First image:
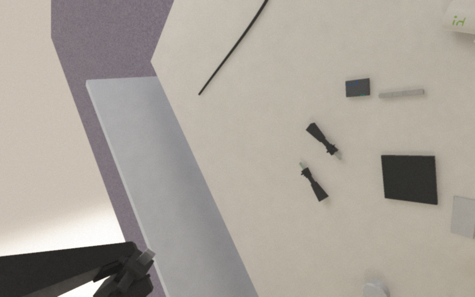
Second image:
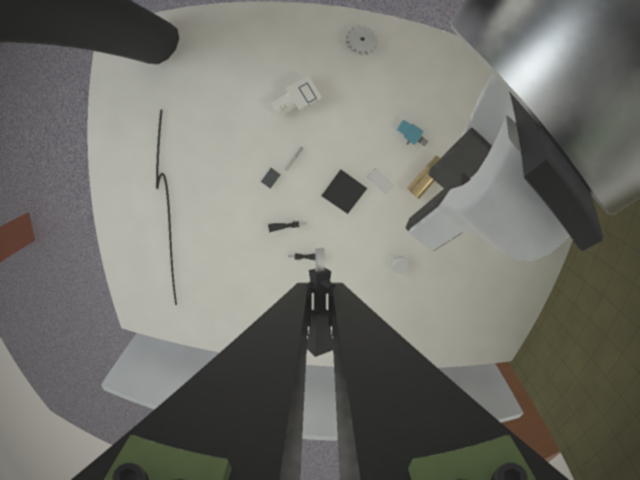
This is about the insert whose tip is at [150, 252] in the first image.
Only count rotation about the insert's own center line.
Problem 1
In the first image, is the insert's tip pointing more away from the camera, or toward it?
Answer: Toward
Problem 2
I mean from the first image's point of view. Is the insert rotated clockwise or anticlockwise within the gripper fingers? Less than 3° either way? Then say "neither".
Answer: Anticlockwise
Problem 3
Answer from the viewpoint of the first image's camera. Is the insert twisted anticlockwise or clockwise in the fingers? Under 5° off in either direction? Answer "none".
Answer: Anticlockwise
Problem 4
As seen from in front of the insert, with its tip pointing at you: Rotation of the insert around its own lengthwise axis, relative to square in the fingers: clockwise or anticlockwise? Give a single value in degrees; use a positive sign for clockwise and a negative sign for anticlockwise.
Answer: -32.0
